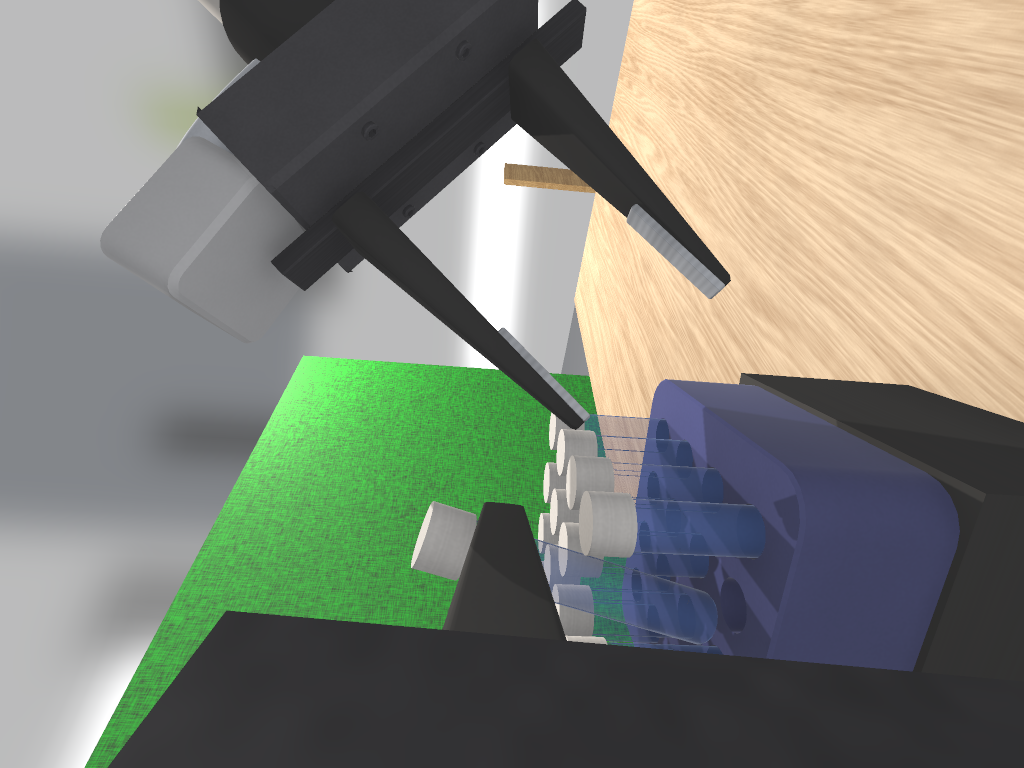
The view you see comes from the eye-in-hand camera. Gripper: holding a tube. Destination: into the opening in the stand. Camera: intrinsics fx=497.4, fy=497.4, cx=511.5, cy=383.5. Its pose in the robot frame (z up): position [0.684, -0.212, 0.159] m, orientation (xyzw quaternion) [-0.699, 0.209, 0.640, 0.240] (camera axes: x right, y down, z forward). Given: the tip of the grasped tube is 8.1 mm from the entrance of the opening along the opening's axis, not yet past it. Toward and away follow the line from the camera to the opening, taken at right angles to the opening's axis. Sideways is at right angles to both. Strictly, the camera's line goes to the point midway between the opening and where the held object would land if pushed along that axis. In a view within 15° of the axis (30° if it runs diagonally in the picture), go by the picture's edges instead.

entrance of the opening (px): (732, 604)
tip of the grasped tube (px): (702, 618)
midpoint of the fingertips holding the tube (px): (498, 550)
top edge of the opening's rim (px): (729, 577)
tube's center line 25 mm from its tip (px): (605, 588)
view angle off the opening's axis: 63 deg
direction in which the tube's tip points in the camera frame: [0.93, 0.34, 0.17]
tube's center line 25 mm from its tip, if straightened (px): (595, 614)
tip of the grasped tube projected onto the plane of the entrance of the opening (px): (736, 619)
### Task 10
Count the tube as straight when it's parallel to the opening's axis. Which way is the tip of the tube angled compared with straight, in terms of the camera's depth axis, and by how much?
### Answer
Away from the camera, 12°
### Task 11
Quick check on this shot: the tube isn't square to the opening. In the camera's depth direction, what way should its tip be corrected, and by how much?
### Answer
Toward the camera, 12°
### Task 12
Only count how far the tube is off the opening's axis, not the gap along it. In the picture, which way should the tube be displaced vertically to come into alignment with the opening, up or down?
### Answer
Up
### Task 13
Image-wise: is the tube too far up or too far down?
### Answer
Too far down
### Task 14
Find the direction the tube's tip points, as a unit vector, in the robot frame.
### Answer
[-0.25, -0.15, -0.96]
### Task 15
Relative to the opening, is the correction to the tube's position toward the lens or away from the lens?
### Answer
Away from the lens
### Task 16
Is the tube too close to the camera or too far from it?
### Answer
Too close
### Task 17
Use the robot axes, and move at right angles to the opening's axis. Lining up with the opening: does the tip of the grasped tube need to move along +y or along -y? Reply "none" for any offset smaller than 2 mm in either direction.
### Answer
+y
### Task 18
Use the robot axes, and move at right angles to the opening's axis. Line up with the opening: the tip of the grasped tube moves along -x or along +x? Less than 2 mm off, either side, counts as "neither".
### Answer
neither
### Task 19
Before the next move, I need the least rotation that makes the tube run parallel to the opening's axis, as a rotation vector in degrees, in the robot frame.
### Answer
[9, -15, 0]
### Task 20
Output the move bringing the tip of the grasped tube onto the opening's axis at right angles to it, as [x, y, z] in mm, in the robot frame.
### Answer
[-0.2, 3.2, 0.0]
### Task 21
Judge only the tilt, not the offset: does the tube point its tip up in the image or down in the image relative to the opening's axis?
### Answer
down
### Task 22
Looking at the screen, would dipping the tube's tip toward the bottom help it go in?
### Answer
No
